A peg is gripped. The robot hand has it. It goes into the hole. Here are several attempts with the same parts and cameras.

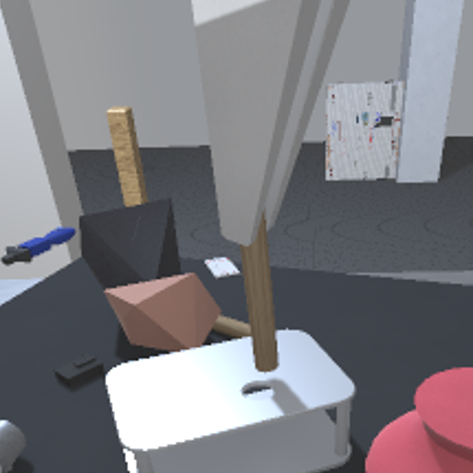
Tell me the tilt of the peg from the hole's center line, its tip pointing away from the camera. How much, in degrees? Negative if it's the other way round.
1
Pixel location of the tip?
[266, 365]
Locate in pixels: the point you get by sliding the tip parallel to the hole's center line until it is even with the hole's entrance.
[267, 378]
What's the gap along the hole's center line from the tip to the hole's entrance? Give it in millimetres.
5.6 mm

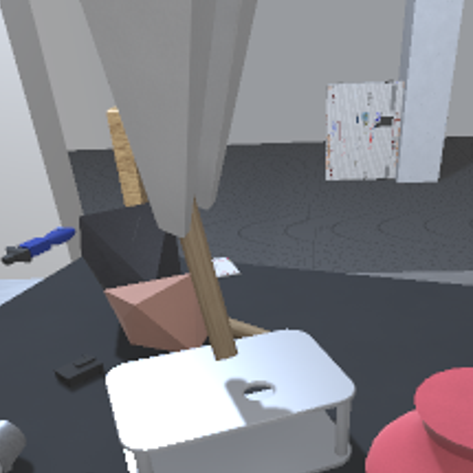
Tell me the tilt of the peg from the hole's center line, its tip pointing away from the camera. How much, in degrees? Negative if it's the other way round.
-17
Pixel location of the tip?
[226, 356]
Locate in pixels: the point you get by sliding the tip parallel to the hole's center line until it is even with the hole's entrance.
[228, 376]
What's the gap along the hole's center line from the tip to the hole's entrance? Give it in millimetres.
8.4 mm

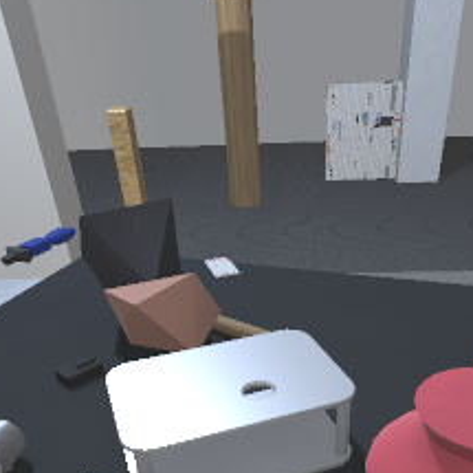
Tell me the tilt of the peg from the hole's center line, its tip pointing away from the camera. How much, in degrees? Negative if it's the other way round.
0
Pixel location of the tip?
[246, 202]
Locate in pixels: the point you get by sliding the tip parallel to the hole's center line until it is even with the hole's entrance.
[258, 390]
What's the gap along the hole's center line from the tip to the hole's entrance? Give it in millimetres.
63.7 mm
